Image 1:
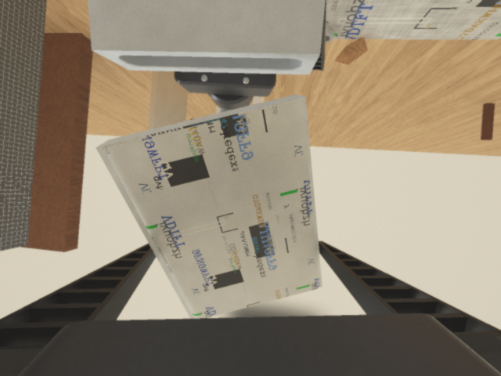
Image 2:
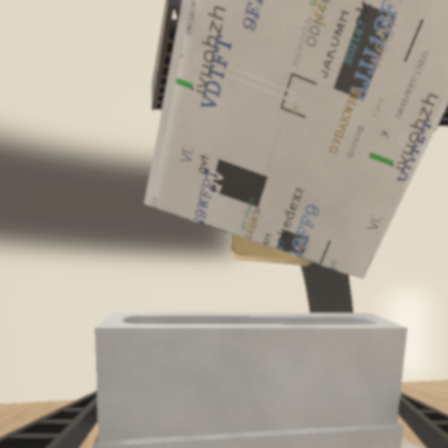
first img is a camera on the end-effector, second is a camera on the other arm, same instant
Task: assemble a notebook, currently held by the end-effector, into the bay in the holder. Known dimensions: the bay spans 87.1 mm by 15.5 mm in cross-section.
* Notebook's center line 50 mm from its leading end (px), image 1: [232, 215]
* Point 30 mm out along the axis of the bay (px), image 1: [209, 127]

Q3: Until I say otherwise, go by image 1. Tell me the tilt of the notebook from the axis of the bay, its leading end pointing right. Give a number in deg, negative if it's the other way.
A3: -17

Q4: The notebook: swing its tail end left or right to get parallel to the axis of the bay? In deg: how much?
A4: Left, 17°
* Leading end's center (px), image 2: [259, 239]
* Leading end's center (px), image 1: [203, 118]
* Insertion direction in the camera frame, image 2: [-0.05, 0.98, 0.17]
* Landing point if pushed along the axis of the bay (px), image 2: [257, 309]

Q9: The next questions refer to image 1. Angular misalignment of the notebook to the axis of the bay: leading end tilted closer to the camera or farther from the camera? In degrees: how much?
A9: Closer, 15°

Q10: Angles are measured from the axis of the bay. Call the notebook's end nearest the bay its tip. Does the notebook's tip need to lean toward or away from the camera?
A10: It needs to lean away from the camera.
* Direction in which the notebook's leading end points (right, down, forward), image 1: [-0.20, -0.86, -0.47]

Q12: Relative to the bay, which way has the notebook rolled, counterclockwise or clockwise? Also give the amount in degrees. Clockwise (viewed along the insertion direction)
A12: Clockwise, 11°

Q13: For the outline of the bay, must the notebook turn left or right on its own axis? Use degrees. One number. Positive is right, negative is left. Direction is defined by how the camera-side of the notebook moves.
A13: -11
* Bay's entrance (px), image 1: [209, 63]
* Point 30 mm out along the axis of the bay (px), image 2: [261, 230]
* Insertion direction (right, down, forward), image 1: [0.05, -0.98, -0.19]
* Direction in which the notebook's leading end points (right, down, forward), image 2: [-0.32, 0.85, 0.41]
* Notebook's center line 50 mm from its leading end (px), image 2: [307, 97]
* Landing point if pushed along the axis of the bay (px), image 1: [204, 46]

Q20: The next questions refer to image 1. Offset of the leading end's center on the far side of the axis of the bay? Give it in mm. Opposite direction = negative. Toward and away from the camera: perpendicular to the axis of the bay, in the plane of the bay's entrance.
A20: -19.4

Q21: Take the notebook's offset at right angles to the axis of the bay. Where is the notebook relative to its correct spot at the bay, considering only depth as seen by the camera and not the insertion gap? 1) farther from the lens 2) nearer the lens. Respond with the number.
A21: 2

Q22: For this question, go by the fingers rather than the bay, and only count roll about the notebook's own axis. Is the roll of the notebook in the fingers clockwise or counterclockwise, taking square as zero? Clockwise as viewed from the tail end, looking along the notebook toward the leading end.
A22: Clockwise
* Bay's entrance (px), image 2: [257, 319]

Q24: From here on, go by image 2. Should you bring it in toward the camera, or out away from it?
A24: In toward the camera

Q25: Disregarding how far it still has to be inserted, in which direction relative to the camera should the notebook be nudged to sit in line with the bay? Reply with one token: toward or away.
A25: toward
